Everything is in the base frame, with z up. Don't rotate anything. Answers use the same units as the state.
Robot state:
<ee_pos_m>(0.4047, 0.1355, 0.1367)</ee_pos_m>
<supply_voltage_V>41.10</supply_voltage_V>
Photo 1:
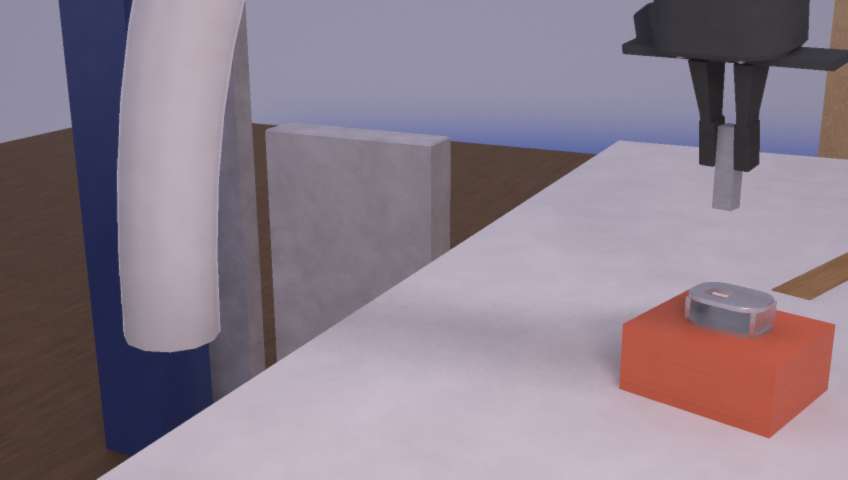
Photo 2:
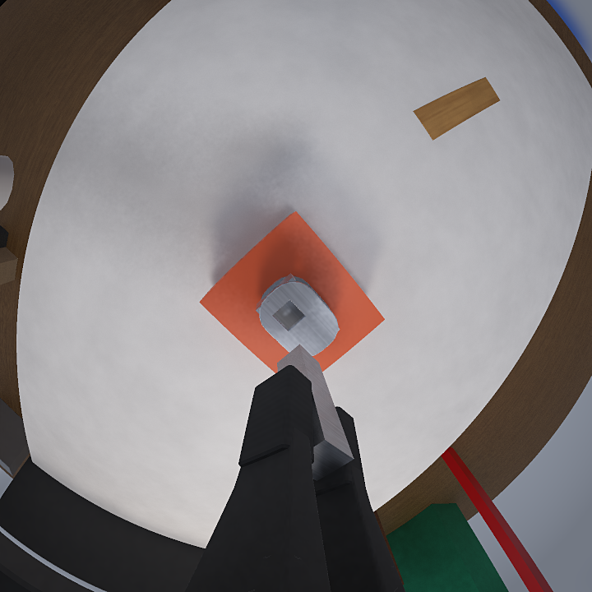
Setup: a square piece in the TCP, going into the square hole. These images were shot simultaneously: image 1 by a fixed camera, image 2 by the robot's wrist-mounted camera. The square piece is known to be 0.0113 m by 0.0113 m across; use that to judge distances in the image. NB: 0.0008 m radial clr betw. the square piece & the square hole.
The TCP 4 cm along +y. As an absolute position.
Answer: (0.4047, 0.1755, 0.1367)
